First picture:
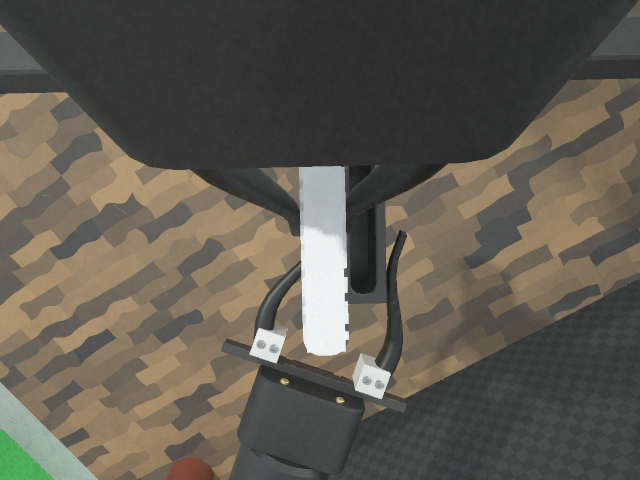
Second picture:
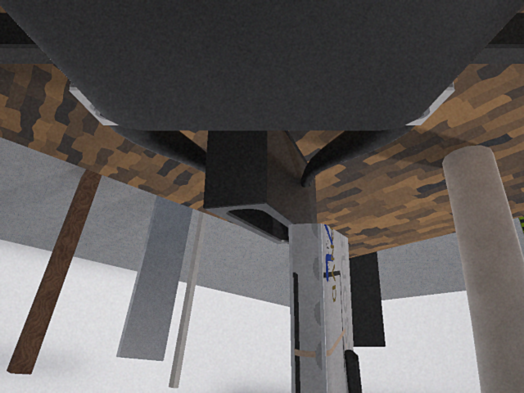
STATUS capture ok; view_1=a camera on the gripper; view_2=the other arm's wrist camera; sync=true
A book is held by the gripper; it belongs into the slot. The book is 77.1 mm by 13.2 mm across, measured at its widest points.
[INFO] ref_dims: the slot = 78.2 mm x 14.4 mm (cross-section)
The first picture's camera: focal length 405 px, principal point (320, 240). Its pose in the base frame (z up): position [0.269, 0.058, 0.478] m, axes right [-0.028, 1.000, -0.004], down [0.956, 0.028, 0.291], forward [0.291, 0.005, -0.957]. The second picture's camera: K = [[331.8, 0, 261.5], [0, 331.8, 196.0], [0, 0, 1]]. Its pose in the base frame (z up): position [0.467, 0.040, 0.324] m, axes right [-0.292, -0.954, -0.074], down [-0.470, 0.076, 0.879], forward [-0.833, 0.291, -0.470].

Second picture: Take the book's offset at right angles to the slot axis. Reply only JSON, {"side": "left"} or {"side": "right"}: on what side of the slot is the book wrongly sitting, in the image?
{"side": "right"}
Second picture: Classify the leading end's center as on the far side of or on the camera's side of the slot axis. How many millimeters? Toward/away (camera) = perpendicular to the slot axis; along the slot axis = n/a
9.2 mm to the camera's side
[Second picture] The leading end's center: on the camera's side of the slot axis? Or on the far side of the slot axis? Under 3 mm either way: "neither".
Camera's side
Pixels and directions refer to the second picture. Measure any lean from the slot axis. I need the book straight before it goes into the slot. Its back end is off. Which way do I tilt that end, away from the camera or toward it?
Toward the camera.
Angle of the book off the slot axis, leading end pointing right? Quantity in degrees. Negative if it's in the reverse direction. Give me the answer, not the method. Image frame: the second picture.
0
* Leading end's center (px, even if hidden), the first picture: (317, 231)
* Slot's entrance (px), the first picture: (362, 224)
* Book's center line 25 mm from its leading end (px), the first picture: (318, 230)
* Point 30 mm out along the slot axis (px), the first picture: (369, 227)
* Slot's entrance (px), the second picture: (273, 229)
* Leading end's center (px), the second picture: (324, 233)
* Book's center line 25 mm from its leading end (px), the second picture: (326, 291)
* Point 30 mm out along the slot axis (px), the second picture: (273, 294)
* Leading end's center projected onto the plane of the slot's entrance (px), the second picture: (323, 224)
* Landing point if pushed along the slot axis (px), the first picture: (317, 230)
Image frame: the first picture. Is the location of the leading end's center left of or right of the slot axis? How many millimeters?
24.9 mm left
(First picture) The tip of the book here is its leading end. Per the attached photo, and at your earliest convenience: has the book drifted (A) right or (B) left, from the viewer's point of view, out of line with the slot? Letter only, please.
B
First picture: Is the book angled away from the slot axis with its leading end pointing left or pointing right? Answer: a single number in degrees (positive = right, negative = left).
-1
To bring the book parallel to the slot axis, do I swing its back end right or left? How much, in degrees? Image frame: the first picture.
1° left
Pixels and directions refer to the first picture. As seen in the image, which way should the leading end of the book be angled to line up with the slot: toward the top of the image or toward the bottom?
top
